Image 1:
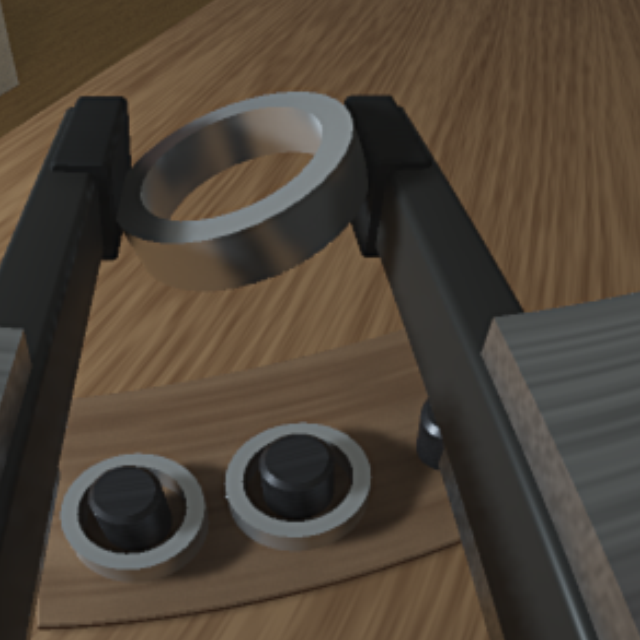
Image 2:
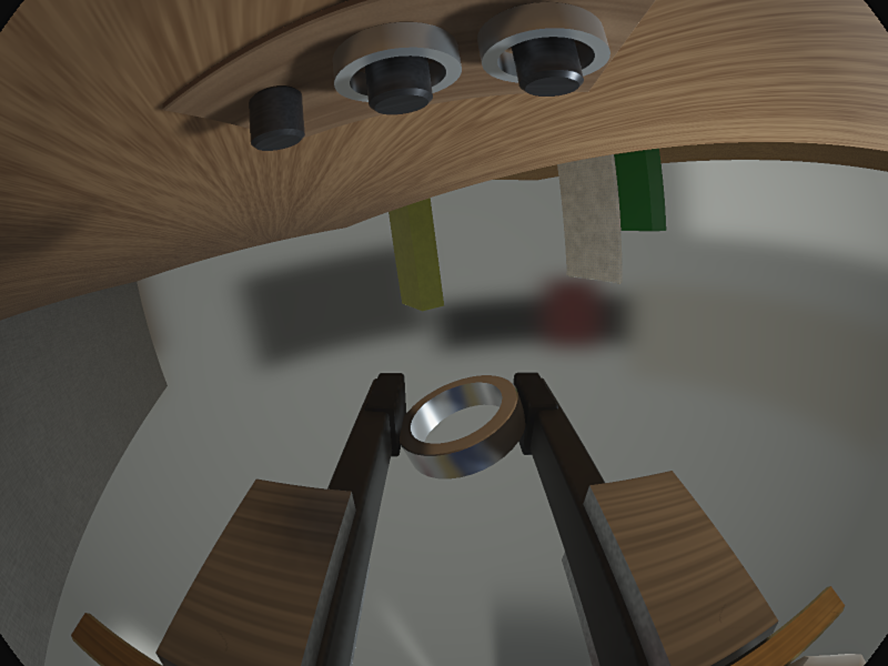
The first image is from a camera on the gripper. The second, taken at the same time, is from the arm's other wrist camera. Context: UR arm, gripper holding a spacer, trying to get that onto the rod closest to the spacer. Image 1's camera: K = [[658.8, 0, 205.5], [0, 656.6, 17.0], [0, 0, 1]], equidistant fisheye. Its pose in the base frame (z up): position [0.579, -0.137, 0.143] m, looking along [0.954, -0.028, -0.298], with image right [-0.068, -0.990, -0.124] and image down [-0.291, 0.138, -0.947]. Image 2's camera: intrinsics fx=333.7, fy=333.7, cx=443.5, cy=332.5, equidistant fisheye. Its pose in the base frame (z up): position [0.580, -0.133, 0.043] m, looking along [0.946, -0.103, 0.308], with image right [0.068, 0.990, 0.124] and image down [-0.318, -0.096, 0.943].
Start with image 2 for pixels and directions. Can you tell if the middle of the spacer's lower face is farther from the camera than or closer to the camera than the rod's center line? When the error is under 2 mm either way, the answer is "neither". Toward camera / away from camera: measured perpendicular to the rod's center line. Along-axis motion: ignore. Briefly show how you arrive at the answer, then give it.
Image 2: leading end at [455, 410], rod at [401, 105]
Image 1: leading end at [250, 206], rod at [296, 458]
Let g be the gap along the axis, d the offset away from image 2's camera, and s the offset to the right in image 2
s ≈ 3.4 mm
In image 2 it looks 72.9 mm out along the axis: 0.93 g + 0.37 d - 0.01 s = 72.9
In image 1 it looks 35.8 mm out along the axis: 0.55 g + 0.83 d + 0.01 s = 35.8
Solving: g = 83.2 mm, d = -12.1 mm
=> Closer
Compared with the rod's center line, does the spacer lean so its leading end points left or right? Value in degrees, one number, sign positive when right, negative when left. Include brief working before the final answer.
Leading end at [455, 410]
10 mm back along its center line: [468, 437]
If it were straight, that would be at [459, 439]
The difference has a component of 9.1 px right
At about 3.51 px/mm, that's 9.1 / 3.51 = 2.6 mm
Its rear end leans asin(2.6 / 10) = 15° that way, so its leading end points left
=> -15
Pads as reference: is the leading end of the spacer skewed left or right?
Left
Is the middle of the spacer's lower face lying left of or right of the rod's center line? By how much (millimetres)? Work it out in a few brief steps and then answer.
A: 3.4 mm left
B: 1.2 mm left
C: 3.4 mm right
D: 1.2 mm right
Leading end at [455, 410], rod at [401, 105]
Gap along the axis ≈ 83.4 mm
Pushed straight on, it lands at [412, 86]
Its miss has a component of 13.7 px right
Scale that way ≈ 3.99 px/mm
Offset = 13.7 / 3.99 = 3.4 mm
=> C
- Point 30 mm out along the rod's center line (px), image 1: [291, 380]
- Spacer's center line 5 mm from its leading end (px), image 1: [238, 178]
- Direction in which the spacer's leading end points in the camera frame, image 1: [0.38, 0.89, 0.27]
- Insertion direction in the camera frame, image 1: [0.12, 0.95, 0.30]
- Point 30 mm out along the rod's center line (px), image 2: [414, 209]
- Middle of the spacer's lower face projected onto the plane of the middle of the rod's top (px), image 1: [282, 502]
